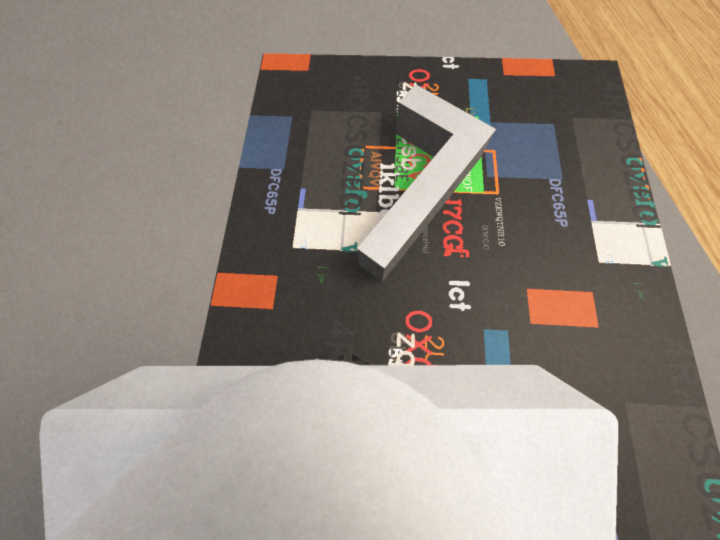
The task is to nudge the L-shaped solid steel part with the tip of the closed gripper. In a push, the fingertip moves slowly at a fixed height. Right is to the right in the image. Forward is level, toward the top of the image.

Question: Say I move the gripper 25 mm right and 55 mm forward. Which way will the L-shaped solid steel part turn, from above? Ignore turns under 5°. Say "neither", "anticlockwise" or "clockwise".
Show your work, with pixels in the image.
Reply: The push goes from [348, 360] to [393, 259].
In the image, it goes mostly up.
The center of mass is at [427, 177]. Projected to the push's height, it's at [426, 181].
The push's line passes through the center of mass.
Pushing up, through the center of mass, slides it with almost no turn.
Answer: neither
